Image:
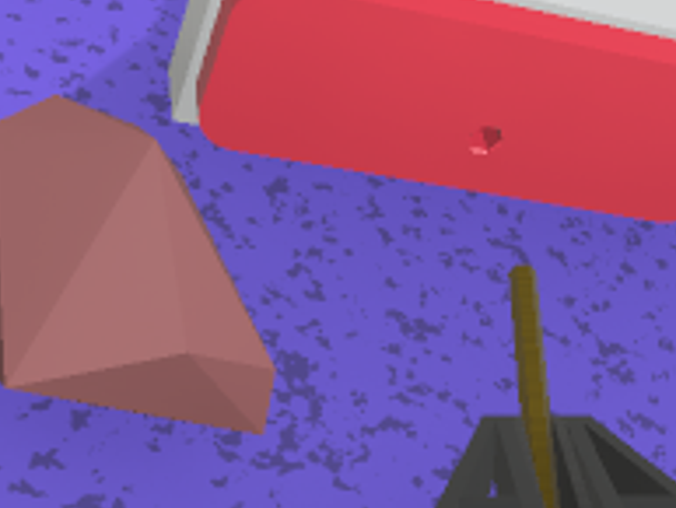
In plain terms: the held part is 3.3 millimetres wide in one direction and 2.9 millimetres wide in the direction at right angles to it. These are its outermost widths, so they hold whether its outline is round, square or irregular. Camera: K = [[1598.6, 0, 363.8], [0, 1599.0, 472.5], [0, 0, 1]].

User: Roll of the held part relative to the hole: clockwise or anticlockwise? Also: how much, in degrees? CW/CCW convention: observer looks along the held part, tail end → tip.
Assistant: Can't tell exactly from this view: probably between 18 deg clockwise and 24 deg anticlockwise. A closer look or another angle would help.

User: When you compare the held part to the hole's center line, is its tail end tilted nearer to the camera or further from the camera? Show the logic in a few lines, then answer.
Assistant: If it were straight, the held part would be seen about 48° from end-on
It's seen about 43° from end-on
Its tail end leans 48 - 43 = 5° nearer to the camera, so its tip points further from the camera
Answer: nearer
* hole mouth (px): (485, 140)
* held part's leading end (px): (522, 271)
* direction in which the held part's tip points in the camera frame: [0.00, -0.77, 0.64]
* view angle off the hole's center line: 43 deg
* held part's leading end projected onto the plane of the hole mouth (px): (487, 139)
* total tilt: 8 deg
